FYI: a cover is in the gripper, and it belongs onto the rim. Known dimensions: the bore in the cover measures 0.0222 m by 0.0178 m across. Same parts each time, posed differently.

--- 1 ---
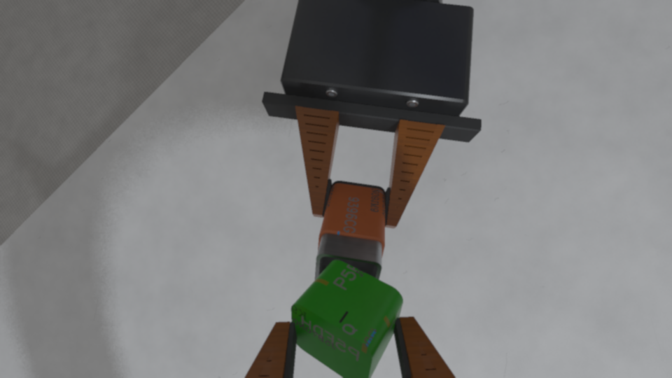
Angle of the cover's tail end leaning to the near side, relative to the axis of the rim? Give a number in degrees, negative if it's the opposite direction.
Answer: 1

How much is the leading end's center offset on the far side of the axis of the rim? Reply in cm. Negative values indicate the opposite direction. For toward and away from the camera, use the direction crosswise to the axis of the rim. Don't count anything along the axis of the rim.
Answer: 0.0

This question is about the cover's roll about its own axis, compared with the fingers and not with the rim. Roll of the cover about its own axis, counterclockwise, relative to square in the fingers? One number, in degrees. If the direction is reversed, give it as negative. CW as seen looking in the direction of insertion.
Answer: -6

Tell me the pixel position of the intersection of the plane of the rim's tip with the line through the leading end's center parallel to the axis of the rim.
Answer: (364,278)

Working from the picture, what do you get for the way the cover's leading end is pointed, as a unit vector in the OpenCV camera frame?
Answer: [0.54, -0.43, 0.73]

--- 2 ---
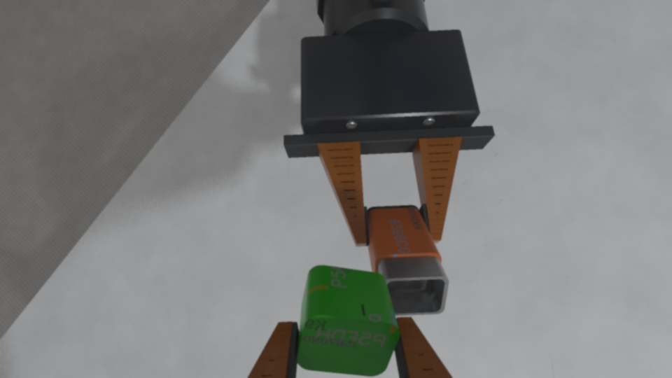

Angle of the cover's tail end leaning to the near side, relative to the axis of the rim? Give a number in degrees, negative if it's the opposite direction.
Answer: 2

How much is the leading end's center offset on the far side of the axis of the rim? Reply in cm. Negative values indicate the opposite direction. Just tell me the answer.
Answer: -0.8

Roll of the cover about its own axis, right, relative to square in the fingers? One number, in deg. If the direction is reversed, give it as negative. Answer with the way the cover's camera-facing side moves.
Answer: 14

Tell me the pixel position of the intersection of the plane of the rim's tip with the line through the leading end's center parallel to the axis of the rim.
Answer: (343,290)

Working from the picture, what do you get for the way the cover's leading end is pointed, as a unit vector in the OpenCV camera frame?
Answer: [-0.04, -0.41, 0.91]

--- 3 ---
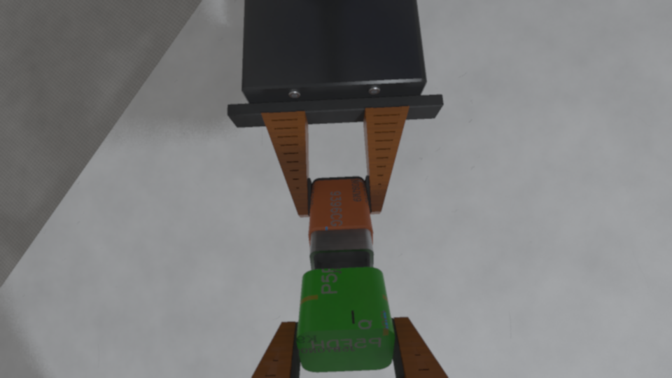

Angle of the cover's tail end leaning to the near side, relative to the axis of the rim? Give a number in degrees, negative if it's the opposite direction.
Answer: 0

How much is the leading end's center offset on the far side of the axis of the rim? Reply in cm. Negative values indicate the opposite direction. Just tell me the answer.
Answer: 0.0

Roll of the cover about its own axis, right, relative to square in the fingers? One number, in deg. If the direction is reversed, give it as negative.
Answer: 0

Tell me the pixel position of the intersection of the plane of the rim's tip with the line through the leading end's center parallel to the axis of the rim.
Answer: (342,267)

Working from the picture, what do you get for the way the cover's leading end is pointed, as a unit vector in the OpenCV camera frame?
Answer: [-0.02, -0.56, 0.83]

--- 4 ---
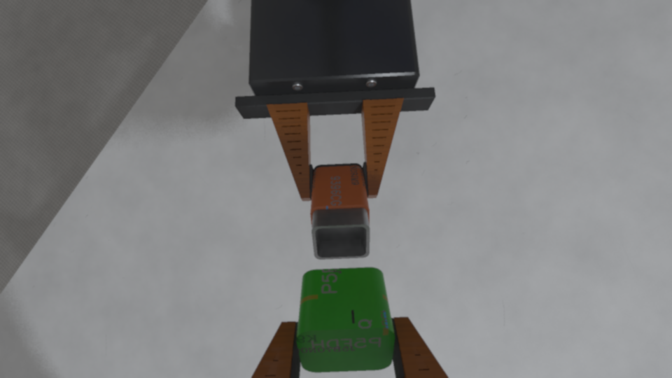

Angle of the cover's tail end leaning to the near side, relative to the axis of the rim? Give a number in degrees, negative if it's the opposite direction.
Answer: 0

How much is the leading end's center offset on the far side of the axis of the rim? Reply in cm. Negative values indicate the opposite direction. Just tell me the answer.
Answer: 0.0

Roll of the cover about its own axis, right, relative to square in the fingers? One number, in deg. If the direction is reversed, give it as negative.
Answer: 0

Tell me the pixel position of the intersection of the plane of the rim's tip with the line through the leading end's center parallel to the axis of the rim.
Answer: (341,242)

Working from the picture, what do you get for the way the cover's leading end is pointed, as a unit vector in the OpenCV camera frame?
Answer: [-0.02, -0.55, 0.83]

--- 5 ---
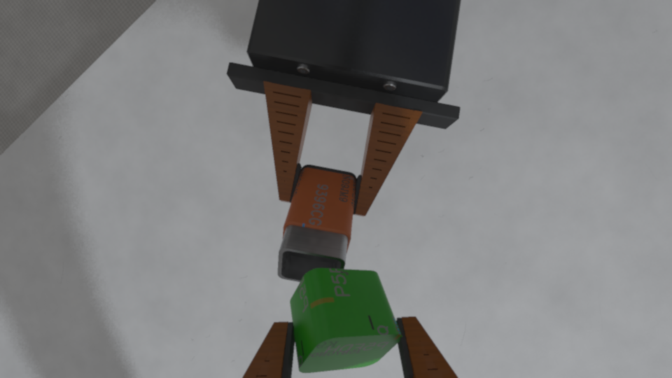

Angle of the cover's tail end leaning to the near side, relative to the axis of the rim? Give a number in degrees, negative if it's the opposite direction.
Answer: 0

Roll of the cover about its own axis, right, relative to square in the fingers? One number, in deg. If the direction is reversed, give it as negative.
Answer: 26

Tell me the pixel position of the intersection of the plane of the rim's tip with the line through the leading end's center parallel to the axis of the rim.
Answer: (336,272)

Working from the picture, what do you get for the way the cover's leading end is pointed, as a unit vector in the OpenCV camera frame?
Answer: [-0.23, -0.66, 0.72]

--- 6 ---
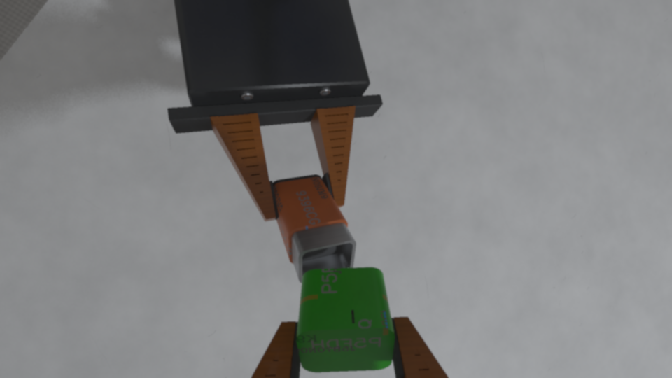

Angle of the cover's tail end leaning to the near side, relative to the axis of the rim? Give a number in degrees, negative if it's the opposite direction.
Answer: 8

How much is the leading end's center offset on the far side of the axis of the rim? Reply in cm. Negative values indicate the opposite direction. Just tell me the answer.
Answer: -0.3

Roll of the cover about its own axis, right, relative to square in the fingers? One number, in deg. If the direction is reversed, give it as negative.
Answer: 0

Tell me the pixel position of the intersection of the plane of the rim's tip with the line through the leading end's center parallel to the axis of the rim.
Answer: (327,255)

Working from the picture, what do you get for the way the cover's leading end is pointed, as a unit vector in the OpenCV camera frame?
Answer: [-0.02, -0.55, 0.83]

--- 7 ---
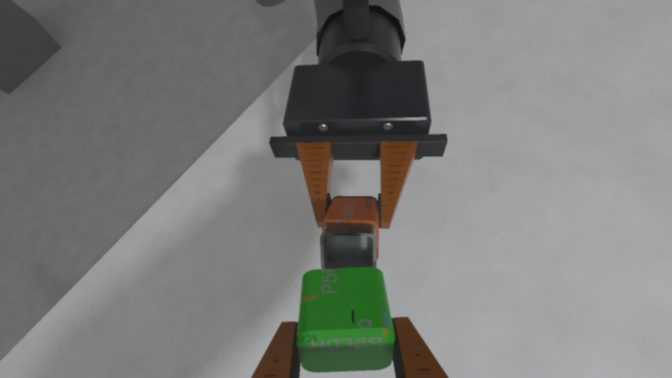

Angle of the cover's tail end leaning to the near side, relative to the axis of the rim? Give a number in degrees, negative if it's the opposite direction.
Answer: -17

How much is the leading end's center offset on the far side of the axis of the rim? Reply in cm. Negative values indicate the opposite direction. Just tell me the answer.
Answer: 0.2

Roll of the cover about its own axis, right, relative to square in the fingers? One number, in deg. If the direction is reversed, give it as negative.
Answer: 0

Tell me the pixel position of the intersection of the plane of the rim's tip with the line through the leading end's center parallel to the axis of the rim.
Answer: (348,258)

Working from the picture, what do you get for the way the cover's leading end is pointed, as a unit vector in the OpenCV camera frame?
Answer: [-0.02, -0.55, 0.83]

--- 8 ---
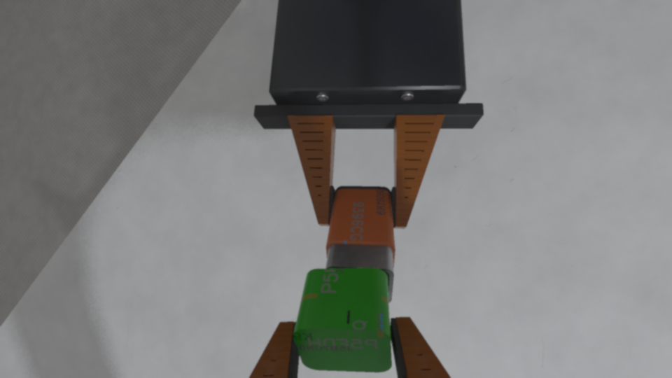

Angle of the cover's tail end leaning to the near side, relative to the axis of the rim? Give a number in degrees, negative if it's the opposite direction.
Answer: 0

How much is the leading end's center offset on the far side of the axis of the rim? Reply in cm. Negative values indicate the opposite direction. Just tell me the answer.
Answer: 0.0

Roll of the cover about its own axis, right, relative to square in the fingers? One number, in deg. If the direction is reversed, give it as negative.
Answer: -5

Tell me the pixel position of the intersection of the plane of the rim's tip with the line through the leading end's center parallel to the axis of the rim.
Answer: (348,285)

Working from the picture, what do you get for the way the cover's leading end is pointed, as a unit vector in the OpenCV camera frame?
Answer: [0.09, -0.56, 0.82]
